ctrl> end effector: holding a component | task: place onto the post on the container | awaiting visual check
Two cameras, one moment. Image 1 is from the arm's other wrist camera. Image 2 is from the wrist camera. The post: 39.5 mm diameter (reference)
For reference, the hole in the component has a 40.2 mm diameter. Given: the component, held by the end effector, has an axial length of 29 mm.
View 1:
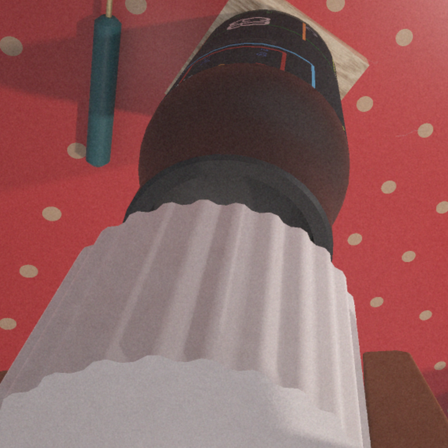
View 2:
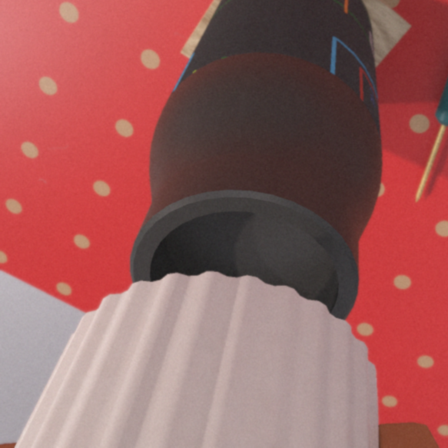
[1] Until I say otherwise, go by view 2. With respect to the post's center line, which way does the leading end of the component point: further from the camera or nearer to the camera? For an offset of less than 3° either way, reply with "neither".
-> neither

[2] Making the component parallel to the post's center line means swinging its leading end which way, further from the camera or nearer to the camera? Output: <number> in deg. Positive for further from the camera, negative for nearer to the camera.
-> -1

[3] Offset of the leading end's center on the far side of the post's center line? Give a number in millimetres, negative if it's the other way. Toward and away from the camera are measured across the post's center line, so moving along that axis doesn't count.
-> +0.3
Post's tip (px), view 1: x=228, y=252
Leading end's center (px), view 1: x=211, y=326
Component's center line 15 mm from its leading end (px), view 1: x=194, y=405
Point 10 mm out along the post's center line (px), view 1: x=220, y=285
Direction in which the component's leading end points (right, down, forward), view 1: [-0.07, -0.41, 0.91]
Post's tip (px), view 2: x=245, y=285
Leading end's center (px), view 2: x=225, y=386
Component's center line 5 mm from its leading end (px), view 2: x=219, y=415
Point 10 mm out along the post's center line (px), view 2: x=236, y=329
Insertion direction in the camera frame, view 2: [-0.01, -0.60, 0.80]
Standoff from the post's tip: 20.8 mm
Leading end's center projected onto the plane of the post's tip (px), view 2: x=245, y=286
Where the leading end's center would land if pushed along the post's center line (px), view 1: x=228, y=251
